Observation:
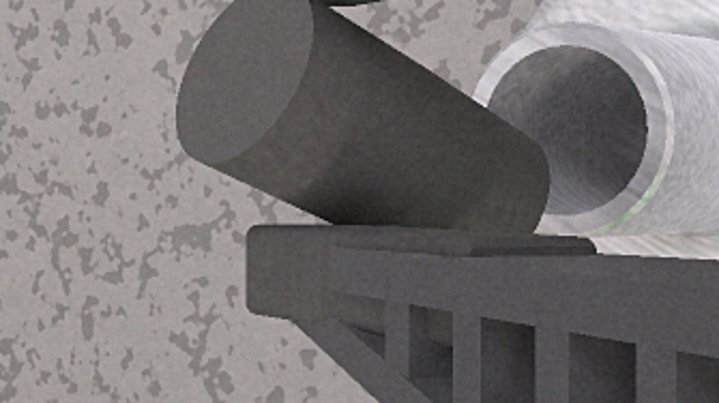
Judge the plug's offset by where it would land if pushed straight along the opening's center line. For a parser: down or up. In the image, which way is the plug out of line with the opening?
down

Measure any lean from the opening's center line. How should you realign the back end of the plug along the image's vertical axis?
Tilt it down

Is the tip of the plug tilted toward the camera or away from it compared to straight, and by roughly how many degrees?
Toward the camera, 20°
